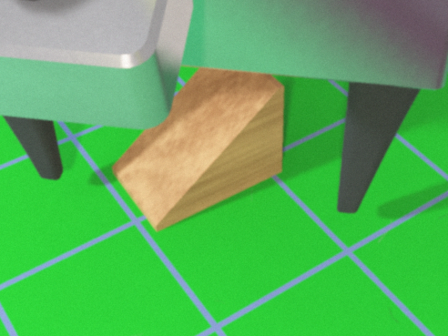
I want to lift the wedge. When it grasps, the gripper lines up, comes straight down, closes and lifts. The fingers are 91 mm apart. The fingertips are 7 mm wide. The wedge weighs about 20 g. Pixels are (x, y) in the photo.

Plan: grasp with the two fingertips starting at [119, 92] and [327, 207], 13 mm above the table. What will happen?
It's held firmly, and lifts cleanly.
